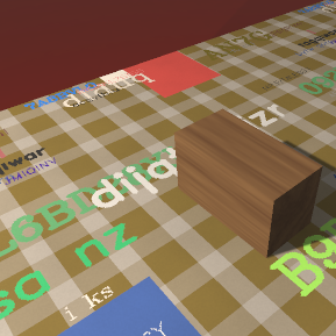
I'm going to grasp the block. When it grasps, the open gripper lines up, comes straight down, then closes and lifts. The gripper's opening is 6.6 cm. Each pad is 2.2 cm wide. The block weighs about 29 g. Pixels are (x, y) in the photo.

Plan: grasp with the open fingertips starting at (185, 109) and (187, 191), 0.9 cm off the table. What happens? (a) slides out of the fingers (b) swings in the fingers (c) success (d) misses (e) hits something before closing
e
